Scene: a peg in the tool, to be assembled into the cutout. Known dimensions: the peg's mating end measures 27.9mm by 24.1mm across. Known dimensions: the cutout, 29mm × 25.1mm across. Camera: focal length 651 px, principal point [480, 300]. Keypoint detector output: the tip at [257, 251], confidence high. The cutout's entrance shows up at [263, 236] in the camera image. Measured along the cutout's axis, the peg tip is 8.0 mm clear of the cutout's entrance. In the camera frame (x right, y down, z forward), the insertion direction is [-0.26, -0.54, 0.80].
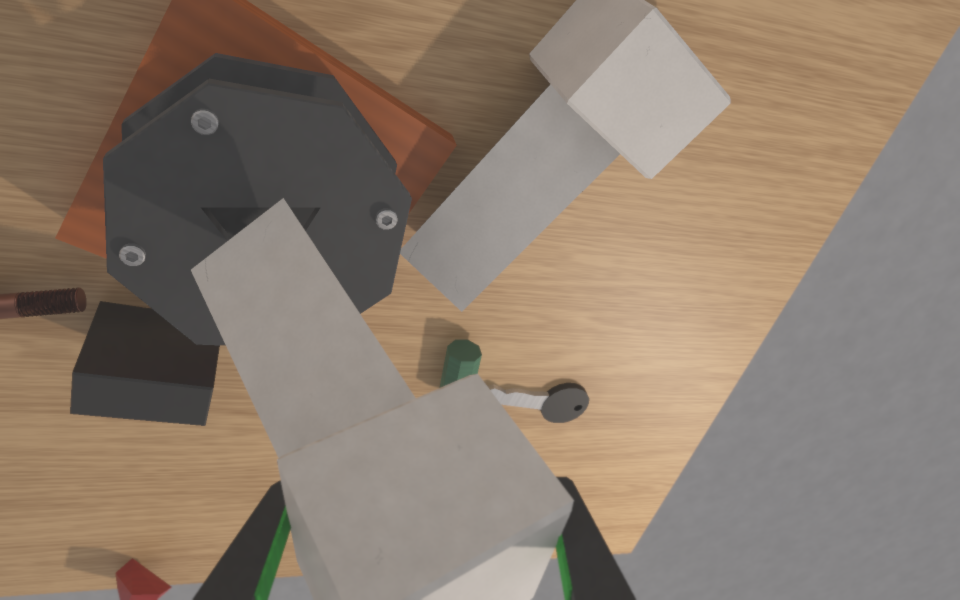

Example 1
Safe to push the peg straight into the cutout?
Not yet. Tilt the peg's rear end 20° to the left and 10° nearer to the camera, pivoting on its tip. Turn it 36° clockwise, as seen from its rear end. Shift the peg 1 mm to the right. Then slide it straight in.
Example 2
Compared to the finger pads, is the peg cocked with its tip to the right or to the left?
left
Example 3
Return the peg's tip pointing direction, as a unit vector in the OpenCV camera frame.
[-0.53, -0.64, 0.56]
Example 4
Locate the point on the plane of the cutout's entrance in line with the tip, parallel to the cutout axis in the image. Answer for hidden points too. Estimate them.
[257, 236]
